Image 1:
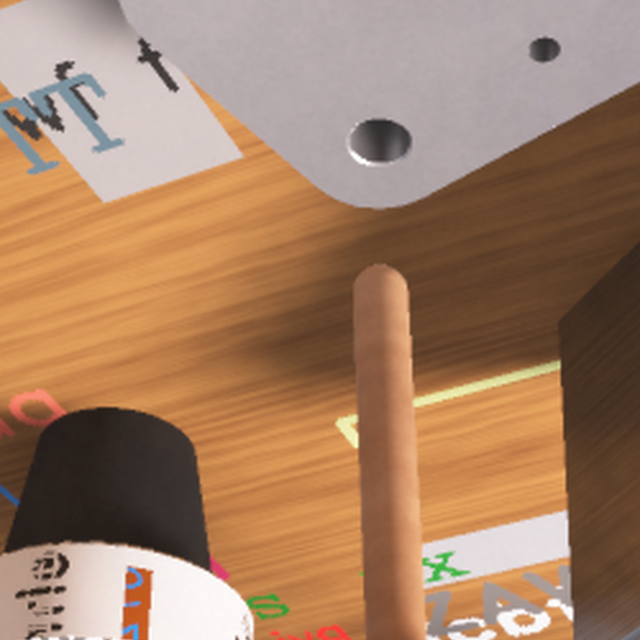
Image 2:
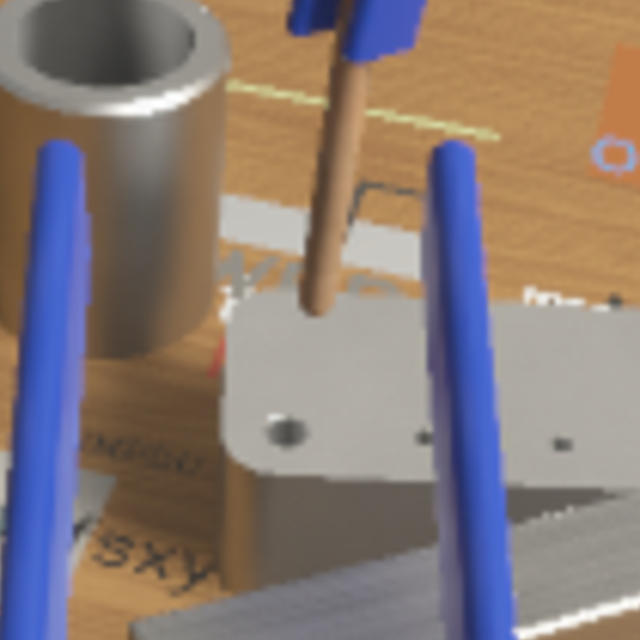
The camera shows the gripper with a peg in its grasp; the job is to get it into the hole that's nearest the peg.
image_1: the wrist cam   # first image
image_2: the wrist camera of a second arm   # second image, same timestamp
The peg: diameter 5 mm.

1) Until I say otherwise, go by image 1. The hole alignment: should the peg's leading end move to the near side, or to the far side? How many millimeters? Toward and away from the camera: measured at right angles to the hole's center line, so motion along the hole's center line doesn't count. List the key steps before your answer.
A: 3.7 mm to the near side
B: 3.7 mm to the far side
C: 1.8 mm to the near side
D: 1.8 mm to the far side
Image 1: tip at [379, 272], hole at [379, 143]
Image 2: tip at [314, 312], hole at [285, 431]
Let g be the gap along the axis, d the offset away from image 1's camera, and s the offset to the right in image 1
s ≈ 0.1 mm
In image 1 it looks 11.2 mm out along the axis: 0.72 g + 0.69 d = 11.2
In image 2 it looks 16.1 mm out along the axis: 0.74 g - 0.55 d - 0.39 s = 16.1
Solving: g = 19.1 mm, d = -3.7 mm
=> B

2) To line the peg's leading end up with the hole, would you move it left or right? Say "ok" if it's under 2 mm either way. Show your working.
Tip at [379, 272], hole at [379, 143]
Gap along the axis ≈ 19.1 mm
Pushed straight in, it lands at [380, 114]
Its miss has a component of 0.6 px right
Scale that way ≈ 10.43 px/mm
Offset = 0.6 / 10.43 = 0.1 mm
=> ok

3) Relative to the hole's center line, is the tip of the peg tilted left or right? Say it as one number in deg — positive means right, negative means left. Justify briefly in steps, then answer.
Tip at [379, 272]
30 mm back along its center line: [392, 554]
If it were straight, that would be at [377, 556]
The difference has a component of 15.0 px right
At about 12.05 px/mm, that's 15.0 / 12.05 = 1.2 mm
Its rear end leans asin(1.2 / 30) = 2° that way, so its tip points left
=> -2
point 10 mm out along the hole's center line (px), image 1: [379, 223]
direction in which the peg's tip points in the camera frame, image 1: [-0.04, -0.89, 0.46]
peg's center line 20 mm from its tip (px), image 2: [332, 193]
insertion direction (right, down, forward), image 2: [-0.06, 0.81, 0.58]
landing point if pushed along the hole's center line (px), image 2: [303, 417]
